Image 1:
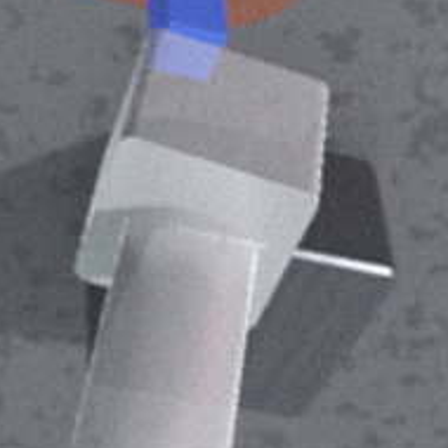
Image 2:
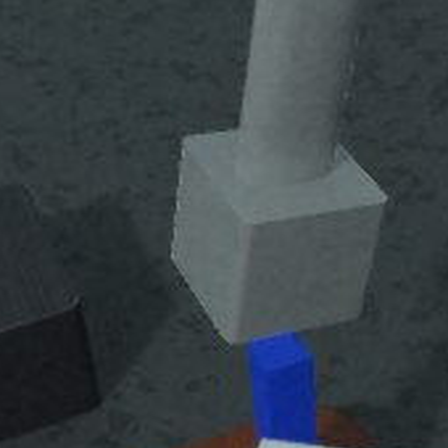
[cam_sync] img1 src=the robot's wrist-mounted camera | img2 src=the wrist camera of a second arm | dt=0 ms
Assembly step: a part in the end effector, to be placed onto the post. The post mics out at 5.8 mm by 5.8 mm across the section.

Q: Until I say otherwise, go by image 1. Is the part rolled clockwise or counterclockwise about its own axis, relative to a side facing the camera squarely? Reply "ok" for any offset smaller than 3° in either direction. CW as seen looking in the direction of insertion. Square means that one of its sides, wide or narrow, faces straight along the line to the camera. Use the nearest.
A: clockwise
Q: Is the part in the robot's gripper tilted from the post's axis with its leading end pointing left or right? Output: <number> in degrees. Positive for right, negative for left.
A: +9.9
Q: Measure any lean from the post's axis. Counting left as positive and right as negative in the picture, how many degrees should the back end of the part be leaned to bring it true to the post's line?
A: -9.9°
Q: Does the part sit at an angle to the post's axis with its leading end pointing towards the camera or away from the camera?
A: away
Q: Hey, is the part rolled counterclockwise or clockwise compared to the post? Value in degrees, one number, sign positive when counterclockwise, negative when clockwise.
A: +2.2
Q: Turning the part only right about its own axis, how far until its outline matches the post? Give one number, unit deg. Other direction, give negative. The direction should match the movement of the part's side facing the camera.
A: +2.2
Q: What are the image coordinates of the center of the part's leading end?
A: [211, 125]
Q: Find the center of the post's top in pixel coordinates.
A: [189, 51]
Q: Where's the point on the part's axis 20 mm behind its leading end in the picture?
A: [183, 276]
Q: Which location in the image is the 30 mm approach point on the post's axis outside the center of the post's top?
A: [210, 288]
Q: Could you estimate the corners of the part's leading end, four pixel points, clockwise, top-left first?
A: [151, 22], [332, 82], [266, 216], [101, 163]
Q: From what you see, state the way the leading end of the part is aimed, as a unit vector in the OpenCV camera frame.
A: [0.17, -0.71, 0.68]
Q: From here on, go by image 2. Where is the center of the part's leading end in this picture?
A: [265, 287]
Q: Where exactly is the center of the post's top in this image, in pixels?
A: [279, 349]
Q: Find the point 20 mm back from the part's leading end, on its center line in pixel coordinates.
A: [290, 130]
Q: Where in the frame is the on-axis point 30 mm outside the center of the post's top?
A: [262, 134]
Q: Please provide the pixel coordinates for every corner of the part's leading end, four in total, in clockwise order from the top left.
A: [167, 256], [298, 233], [365, 319], [227, 348]
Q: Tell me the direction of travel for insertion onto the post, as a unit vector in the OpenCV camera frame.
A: [0.04, 0.75, 0.66]
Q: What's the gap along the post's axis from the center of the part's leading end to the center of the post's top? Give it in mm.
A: 11 mm
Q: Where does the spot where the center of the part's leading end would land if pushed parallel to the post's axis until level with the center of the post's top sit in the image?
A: [271, 356]
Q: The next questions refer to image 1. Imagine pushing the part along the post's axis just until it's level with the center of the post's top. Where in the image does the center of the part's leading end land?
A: [204, 50]
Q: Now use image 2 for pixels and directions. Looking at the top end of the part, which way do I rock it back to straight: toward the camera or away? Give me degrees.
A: Toward the camera, 2.8°
